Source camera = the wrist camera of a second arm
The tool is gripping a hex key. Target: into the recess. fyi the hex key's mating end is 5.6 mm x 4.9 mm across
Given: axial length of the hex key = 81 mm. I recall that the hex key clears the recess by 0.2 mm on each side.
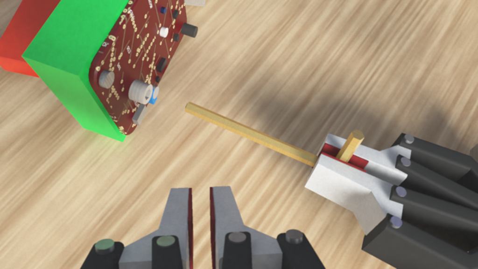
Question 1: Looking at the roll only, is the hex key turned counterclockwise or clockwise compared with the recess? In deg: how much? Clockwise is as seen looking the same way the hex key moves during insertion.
Unclear from this view: somewhere between 30.0° clockwise and 12.0° counterclockwise. I'd look again from closer, or from another side.
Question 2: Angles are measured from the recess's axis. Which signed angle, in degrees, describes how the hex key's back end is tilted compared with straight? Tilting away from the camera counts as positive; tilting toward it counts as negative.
-2.2°
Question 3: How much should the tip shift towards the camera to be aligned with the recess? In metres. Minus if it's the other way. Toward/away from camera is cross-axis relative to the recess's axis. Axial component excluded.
0.0015
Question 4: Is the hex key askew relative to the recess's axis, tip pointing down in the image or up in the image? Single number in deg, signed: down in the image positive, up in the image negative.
-3.9
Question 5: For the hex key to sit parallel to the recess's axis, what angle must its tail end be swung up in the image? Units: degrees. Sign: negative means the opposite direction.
3.9
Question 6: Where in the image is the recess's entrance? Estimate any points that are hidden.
(147, 94)
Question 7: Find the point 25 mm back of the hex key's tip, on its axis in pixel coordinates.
(232, 125)
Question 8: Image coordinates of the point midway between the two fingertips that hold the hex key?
(316, 160)
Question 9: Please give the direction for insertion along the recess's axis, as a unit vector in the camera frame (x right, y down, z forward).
[-0.94, -0.33, 0.10]
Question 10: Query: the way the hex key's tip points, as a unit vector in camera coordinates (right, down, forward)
[-0.91, -0.39, 0.13]
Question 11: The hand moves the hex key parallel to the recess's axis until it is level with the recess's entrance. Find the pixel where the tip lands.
(149, 93)
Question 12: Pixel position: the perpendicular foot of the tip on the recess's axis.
(185, 107)
